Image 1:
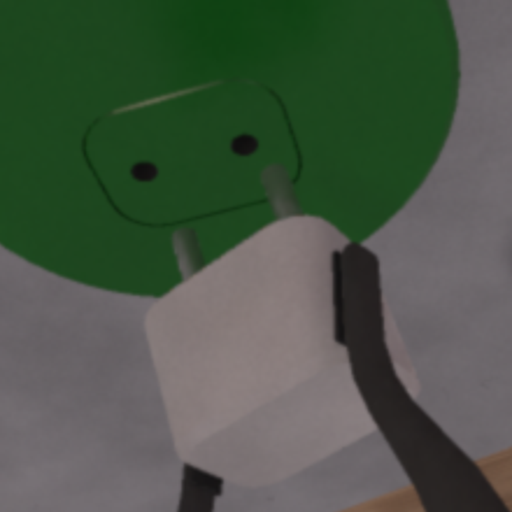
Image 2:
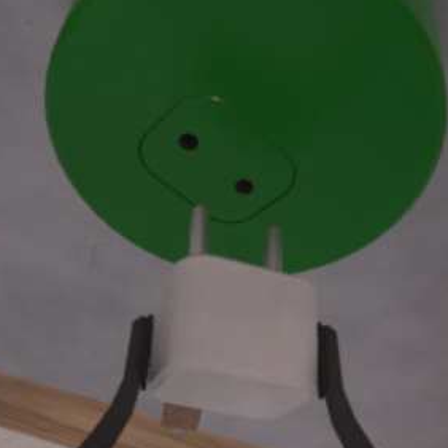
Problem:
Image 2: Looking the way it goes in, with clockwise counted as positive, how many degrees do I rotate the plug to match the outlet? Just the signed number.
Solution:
+19

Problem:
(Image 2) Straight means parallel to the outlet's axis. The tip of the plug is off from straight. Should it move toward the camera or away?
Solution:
away

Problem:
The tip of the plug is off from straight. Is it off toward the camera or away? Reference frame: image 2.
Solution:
toward

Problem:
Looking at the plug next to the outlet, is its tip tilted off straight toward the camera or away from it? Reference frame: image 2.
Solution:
Its tip is tilted off toward the camera.

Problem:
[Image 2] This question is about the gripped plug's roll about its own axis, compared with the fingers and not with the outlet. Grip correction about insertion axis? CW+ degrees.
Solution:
-21°

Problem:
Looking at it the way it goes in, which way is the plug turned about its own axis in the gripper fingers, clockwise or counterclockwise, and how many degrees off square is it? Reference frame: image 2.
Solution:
21° clockwise

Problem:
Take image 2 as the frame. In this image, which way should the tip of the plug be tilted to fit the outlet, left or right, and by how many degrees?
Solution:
Right, 5 degrees

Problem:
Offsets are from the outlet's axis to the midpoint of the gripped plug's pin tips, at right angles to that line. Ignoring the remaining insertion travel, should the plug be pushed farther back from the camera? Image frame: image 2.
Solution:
No.

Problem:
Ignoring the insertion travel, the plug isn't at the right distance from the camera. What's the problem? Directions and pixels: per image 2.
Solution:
It's too far from the camera.

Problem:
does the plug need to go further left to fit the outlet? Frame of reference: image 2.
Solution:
yes

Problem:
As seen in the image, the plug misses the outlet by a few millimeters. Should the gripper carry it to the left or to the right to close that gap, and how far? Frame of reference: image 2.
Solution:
To the left, 7.0 mm
